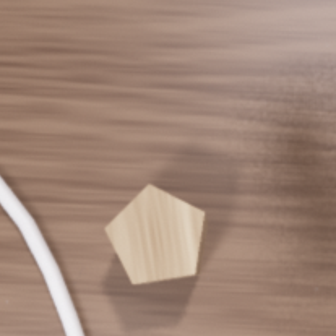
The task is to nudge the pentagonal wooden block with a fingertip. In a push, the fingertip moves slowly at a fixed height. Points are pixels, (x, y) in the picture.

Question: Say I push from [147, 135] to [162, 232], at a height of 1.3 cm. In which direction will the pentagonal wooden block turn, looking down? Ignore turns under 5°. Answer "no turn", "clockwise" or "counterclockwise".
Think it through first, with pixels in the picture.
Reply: In the picture, it goes mostly down.
The center of mass is at [162, 239].
The push's line passes through the center of mass.
Pushing down, through the center of mass, slides it with almost no turn.
Answer: no turn
